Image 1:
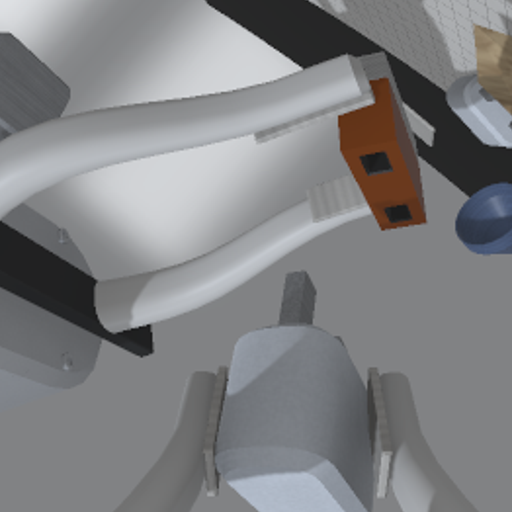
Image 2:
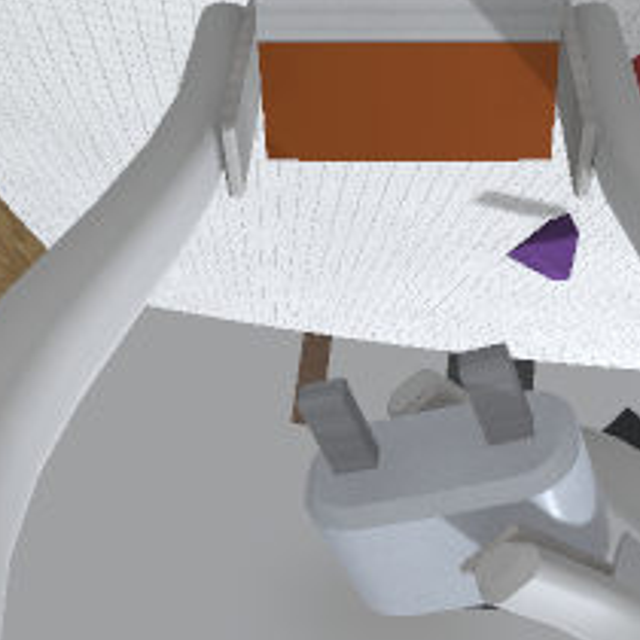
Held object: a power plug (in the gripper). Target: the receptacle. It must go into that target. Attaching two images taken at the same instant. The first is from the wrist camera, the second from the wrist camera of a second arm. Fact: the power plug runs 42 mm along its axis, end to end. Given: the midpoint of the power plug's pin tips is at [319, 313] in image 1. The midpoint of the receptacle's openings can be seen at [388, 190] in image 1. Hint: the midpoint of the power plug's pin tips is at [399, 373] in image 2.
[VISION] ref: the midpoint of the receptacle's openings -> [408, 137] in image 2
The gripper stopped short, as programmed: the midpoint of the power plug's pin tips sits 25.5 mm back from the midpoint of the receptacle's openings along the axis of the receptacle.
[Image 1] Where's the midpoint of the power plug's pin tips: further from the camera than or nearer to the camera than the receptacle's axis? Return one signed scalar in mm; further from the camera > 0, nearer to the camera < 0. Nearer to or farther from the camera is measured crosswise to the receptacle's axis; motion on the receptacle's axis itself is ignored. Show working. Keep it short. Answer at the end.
Image 1: leading end at [319, 313], receptacle at [388, 190]
Image 2: leading end at [399, 373], receptacle at [408, 137]
Let g be the gap along the axis, d the offset away from image 1's camera, and s the offset to the right in image 1
s ≈ -16.3 mm
In image 1 it looks 23.9 mm out along the axis: 0.86 g + 0.52 d + 0.03 s = 23.9
In image 2 it looks -1.3 mm across the axis (right is positive): -0.97 d - 0.23 s = -1.3
Solving: g = 25.2 mm, d = 5.2 mm
Final answer: 5.2
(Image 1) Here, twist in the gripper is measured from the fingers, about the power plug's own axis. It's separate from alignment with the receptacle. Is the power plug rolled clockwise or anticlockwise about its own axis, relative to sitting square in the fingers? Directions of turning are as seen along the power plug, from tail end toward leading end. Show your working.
Across its leading end, its midline runs from [310, 314] to [328, 312]
Square in the fingers, that would run from [310, 312] to [329, 314]
So it's rolled about 20° anticlockwise
Final answer: anticlockwise
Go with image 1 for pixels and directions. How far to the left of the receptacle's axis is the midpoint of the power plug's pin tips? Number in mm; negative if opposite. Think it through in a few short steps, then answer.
Leading end at [319, 313], receptacle at [388, 190]
Gap along the axis ≈ 25.5 mm
Pushed straight in, it lands at [314, 207]
Its miss has a component of 74.7 px to the left
Scale that way ≈ 4.58 px/mm
Offset = 74.7 / 4.58 = 16.3 mm
Final answer: 16.3
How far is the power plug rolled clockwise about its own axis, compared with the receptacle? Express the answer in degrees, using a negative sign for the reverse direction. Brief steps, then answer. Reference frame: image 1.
Across its leading end, its midline runs from [310, 314] to [328, 312]
Matched to the receptacle, that would run from [310, 314] to [329, 312]
So it's rolled about 1° anticlockwise
Final answer: -1
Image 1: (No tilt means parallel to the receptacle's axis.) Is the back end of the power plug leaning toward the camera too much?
Yes
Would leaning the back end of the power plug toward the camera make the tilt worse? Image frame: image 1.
Yes
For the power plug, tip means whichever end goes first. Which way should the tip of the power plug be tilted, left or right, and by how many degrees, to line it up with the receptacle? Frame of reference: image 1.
Left, 6 degrees
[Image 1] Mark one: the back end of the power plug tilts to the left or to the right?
left
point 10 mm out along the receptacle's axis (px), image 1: [392, 231]
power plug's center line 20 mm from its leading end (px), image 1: [310, 397]
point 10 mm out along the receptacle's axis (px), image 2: [408, 201]
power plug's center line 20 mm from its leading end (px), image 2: [443, 470]
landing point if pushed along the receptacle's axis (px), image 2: [397, 215]
